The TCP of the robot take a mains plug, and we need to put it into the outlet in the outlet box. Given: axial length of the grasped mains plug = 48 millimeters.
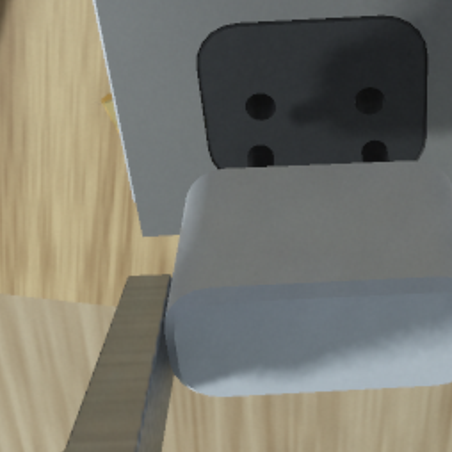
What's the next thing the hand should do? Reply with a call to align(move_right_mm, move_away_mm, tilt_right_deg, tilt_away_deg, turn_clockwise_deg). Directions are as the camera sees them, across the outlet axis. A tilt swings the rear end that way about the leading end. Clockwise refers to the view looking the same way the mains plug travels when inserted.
align(-0.1, -4.2, -1, 1, -1)
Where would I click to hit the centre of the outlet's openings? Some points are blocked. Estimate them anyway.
(315, 104)
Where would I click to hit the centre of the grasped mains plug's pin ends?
(317, 152)
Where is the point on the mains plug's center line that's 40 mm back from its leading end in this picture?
(326, 306)
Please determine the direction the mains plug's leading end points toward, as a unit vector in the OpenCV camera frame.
[-0.06, -0.53, 0.84]
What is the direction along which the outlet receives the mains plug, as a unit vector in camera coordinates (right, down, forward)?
[-0.05, -0.54, 0.84]
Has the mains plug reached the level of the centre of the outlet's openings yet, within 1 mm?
no
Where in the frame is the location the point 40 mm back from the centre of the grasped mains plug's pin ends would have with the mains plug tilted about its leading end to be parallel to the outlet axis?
(323, 308)
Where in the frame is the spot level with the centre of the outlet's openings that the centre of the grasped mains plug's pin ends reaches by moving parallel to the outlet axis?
(316, 125)
